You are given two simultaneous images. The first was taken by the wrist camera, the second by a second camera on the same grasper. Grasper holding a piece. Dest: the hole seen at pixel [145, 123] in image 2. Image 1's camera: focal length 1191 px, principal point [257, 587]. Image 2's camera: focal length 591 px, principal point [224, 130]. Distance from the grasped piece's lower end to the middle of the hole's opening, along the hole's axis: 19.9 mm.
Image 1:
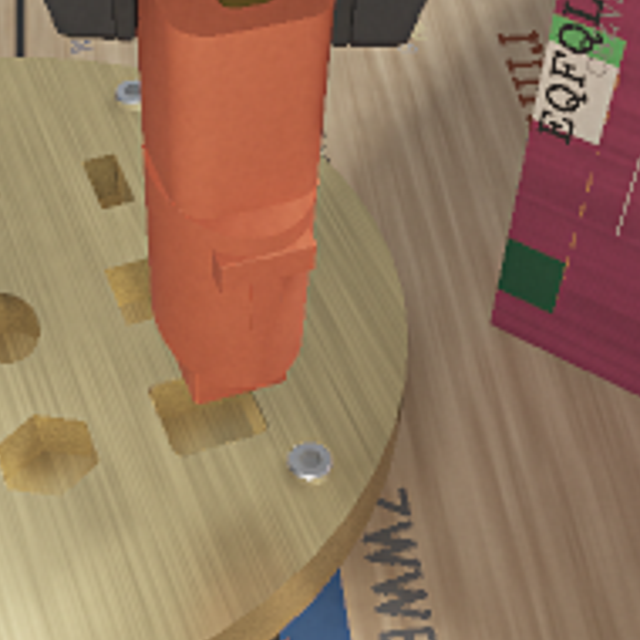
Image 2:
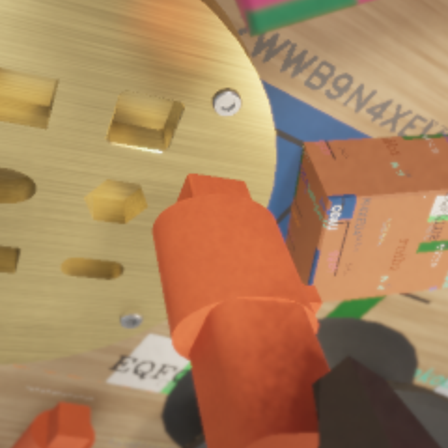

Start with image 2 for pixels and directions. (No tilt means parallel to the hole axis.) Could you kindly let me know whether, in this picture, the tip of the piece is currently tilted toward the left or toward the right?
The tip is tilted toward the left.
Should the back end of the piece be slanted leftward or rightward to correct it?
It should be slanted leftward.
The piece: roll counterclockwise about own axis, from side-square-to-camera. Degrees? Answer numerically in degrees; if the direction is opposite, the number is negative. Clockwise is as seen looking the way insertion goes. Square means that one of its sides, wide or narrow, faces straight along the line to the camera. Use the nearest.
-32
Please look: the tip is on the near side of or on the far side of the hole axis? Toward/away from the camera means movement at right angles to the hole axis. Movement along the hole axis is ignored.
Far side
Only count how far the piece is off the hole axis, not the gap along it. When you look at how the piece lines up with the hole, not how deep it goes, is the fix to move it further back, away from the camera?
No
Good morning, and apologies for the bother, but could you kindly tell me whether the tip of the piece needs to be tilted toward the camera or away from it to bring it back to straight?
Toward
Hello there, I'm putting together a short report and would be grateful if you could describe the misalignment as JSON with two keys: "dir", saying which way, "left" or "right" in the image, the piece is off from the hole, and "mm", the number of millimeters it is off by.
{"dir": "right", "mm": 9.0}
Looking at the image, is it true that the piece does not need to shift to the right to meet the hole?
Yes
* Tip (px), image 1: [225, 359]
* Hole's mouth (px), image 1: [207, 407]
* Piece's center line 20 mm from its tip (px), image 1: [228, 226]
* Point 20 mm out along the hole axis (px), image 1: [197, 299]
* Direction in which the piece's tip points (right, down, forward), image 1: [-0.04, 0.50, 0.86]
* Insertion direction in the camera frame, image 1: [0.02, 0.52, 0.86]
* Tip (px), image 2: [206, 199]
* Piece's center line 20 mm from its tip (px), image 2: [233, 286]
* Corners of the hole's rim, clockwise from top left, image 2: [122, 90], [185, 104], [165, 152], [105, 142]
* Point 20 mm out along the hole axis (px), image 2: [153, 191]
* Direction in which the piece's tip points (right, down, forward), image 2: [-0.22, -0.57, 0.79]
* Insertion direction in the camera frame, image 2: [-0.17, -0.60, 0.78]
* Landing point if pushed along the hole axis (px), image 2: [192, 132]
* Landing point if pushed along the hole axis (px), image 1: [232, 464]
